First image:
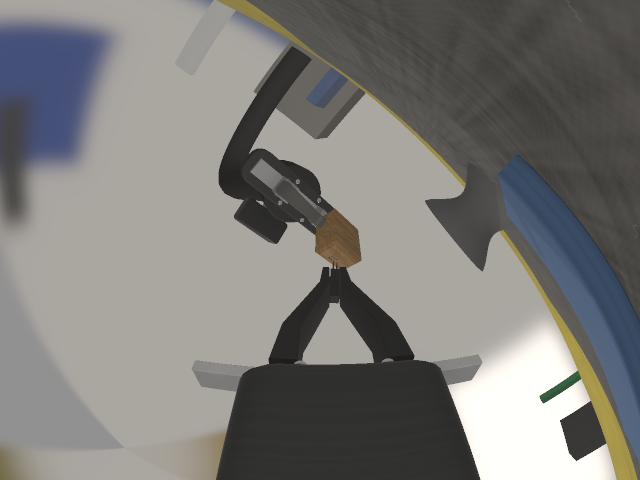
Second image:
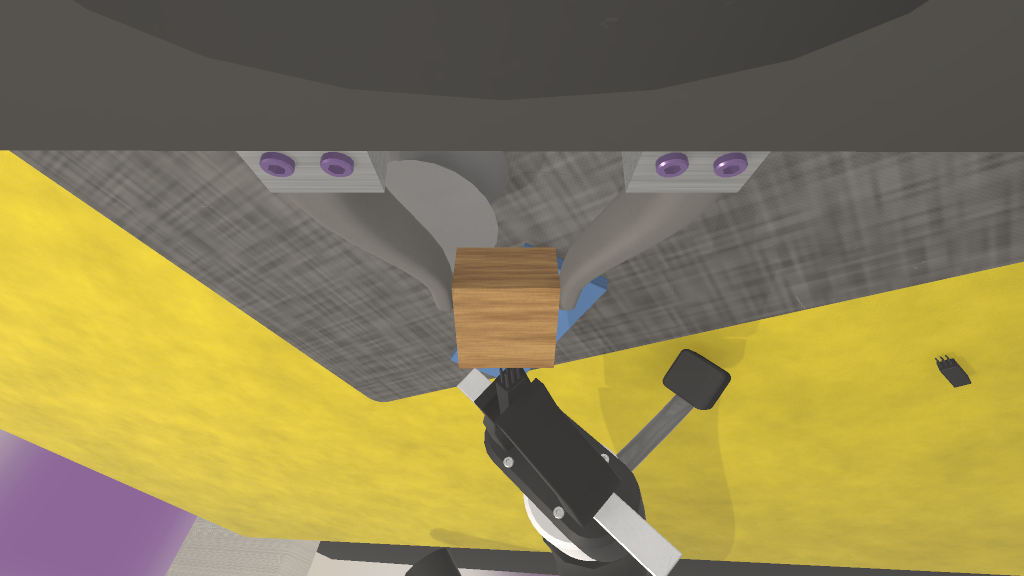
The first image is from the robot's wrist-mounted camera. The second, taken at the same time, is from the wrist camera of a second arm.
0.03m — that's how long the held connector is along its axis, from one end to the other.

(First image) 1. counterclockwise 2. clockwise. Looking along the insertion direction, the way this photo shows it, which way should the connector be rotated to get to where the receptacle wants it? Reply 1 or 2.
1

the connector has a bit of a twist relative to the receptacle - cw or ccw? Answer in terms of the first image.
cw

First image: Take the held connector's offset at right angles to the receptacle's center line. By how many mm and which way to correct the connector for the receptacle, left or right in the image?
1.3 mm left

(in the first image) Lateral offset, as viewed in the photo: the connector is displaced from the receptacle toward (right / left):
Right

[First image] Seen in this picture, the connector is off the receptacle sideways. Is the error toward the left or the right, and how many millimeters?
Toward the right, 1.3 mm

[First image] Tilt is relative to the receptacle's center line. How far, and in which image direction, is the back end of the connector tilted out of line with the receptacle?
2° to the left

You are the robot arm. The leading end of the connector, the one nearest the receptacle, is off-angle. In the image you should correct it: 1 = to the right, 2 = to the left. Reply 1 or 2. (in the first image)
2

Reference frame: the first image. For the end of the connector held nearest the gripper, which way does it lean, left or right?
left

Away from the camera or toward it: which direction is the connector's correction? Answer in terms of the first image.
Toward the camera.

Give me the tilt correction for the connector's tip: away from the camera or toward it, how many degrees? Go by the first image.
Toward the camera, 5°

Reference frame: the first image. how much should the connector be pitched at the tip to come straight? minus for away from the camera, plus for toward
+5°
